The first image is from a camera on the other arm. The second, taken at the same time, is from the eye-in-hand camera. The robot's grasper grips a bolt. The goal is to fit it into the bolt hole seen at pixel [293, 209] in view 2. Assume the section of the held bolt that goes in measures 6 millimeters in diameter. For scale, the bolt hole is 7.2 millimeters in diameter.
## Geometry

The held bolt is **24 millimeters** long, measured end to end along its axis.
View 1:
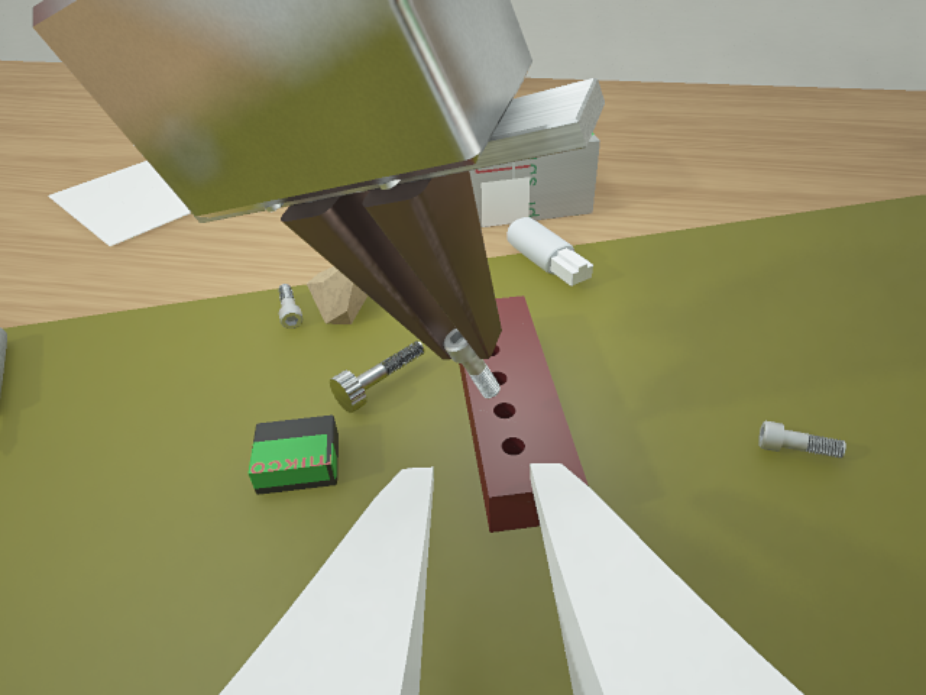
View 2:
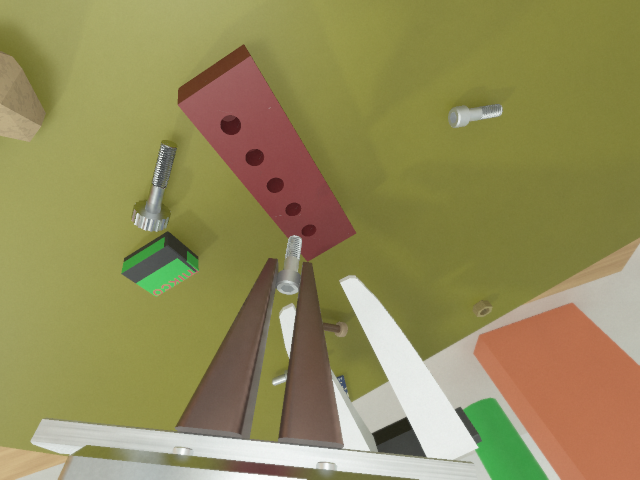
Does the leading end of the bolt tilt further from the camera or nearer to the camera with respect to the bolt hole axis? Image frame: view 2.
nearer
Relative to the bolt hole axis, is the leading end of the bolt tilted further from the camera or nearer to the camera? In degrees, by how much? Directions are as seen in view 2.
nearer, 5°
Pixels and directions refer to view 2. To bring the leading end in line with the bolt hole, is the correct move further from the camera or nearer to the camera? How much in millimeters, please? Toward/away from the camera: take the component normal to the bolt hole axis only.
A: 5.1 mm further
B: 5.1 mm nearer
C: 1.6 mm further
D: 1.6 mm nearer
B
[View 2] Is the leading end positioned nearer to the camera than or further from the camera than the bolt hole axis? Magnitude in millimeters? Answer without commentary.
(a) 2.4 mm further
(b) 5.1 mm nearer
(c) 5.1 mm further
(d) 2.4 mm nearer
c
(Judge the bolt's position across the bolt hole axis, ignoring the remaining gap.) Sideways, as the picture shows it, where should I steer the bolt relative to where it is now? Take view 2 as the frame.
Further right
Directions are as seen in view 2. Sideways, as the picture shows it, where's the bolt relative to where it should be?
Too far left
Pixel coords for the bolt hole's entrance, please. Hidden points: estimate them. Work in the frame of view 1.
[504, 410]
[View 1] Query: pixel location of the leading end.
[491, 391]
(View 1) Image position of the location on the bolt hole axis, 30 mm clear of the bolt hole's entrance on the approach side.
[505, 338]
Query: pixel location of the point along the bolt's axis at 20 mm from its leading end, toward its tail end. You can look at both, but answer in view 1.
[463, 347]
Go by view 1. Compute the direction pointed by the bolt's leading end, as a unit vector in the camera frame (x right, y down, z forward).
[0.42, 0.66, 0.62]
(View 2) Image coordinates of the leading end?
[295, 239]
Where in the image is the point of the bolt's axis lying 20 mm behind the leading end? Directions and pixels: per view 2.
[289, 279]
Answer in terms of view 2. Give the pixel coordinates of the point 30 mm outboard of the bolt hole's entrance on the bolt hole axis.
[311, 254]
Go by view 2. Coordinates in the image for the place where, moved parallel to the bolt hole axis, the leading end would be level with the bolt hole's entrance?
[288, 220]
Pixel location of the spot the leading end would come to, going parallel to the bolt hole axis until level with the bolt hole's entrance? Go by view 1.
[491, 421]
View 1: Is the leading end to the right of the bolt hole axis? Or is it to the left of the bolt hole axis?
left
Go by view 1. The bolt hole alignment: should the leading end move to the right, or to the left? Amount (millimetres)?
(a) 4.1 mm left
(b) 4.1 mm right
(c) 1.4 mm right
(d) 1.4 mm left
b
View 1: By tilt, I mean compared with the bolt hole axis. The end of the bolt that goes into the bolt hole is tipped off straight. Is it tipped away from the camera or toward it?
away
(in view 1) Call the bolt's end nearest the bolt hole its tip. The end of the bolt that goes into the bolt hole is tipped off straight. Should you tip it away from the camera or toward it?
toward
